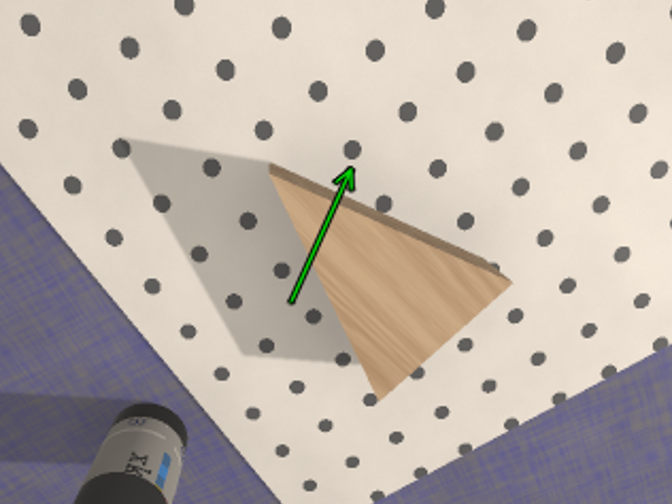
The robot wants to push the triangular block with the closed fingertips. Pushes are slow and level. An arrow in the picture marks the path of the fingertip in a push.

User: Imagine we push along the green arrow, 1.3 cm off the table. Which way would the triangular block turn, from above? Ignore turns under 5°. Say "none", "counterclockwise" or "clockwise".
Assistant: clockwise

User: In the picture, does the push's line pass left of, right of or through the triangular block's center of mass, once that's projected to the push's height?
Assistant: Left of it

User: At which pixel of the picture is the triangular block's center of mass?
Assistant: [382, 278]

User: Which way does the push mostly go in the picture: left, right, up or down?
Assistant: up

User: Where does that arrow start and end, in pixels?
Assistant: From [291, 301] to [350, 170]
